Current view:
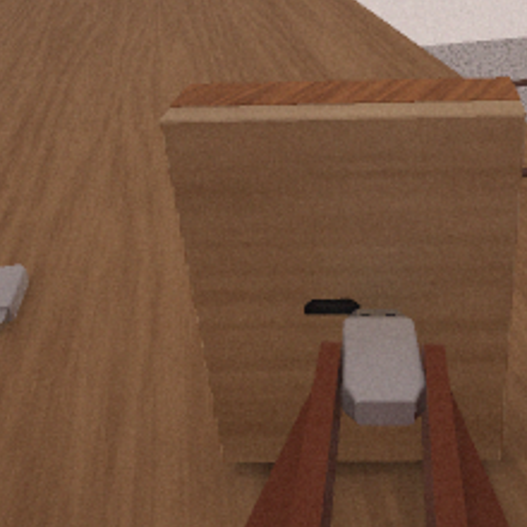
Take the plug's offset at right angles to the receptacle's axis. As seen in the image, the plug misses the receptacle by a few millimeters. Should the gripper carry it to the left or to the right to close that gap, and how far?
To the left, 11.4 mm

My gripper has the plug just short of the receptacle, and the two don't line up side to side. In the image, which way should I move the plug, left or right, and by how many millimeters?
Left, 11.4 mm

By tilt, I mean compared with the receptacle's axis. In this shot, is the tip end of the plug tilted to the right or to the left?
It's tilted to the left.

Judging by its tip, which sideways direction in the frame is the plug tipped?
Left

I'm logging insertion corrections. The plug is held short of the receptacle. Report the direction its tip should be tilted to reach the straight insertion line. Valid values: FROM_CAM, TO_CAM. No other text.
TO_CAM

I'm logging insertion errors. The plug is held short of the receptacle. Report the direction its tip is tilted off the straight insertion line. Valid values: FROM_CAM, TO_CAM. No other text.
FROM_CAM

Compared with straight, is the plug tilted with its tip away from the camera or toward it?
It's tilted with its tip away from the camera.
